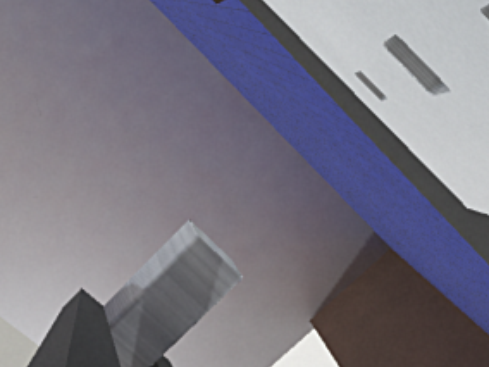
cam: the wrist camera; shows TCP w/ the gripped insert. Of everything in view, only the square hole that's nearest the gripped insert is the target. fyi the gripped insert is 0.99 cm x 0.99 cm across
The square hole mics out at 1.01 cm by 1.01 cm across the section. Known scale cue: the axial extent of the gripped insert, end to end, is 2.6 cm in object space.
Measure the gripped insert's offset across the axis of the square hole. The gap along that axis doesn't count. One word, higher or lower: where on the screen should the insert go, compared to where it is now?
lower

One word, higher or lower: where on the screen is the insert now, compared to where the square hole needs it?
higher

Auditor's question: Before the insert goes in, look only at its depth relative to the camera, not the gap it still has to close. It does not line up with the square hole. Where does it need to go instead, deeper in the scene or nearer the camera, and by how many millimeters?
Nearer the camera, 2.4 mm

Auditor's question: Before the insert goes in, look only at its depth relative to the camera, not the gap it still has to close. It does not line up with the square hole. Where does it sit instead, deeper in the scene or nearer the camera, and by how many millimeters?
Deeper in the scene, 2.4 mm

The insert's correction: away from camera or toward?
Toward the camera.

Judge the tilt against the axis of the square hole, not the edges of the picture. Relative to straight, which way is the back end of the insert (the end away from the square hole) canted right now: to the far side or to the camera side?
Camera side

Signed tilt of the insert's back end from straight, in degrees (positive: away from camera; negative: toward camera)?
-4°
